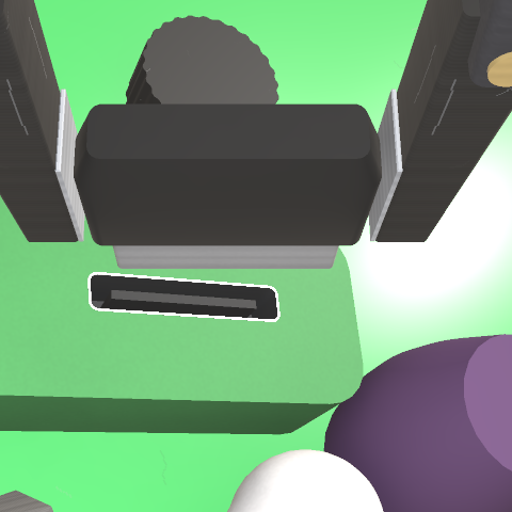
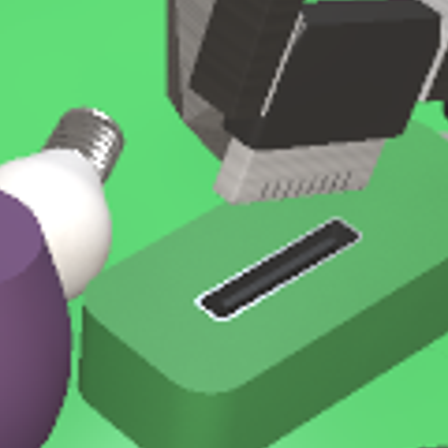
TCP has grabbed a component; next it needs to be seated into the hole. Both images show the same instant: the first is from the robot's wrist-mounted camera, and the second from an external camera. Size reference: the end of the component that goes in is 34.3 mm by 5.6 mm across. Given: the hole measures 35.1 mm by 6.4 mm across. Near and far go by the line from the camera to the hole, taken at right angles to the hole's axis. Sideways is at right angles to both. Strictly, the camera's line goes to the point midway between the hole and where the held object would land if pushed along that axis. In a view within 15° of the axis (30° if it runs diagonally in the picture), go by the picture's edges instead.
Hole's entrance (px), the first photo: (187, 297)
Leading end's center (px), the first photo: (225, 253)
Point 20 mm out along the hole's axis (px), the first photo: (228, 248)
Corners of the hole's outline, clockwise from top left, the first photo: (90, 273), (274, 288), (278, 320), (91, 308)
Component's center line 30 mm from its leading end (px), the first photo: (227, 152)
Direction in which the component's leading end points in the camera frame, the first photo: [0.00, 0.32, 0.95]
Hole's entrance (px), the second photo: (280, 268)
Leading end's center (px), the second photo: (290, 189)
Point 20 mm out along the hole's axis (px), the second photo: (292, 184)
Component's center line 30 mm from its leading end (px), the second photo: (351, 35)
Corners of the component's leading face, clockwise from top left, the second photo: (209, 188), (346, 173), (367, 189), (231, 205)
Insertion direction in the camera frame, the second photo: [0.02, 0.72, 0.69]
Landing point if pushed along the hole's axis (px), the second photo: (278, 268)
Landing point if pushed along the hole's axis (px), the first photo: (187, 299)

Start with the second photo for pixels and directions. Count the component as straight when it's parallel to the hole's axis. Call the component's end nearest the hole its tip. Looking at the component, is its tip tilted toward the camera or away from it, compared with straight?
toward

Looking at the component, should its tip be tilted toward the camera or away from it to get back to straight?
away

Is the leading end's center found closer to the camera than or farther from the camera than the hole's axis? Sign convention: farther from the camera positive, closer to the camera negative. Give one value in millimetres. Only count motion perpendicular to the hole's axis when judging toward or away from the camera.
0

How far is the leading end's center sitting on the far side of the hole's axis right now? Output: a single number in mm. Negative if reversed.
0

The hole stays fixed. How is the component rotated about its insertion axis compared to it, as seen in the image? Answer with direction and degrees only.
clockwise 5 degrees

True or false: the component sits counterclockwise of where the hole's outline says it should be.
False.

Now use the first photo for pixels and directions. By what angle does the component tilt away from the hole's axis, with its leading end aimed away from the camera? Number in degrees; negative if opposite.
14
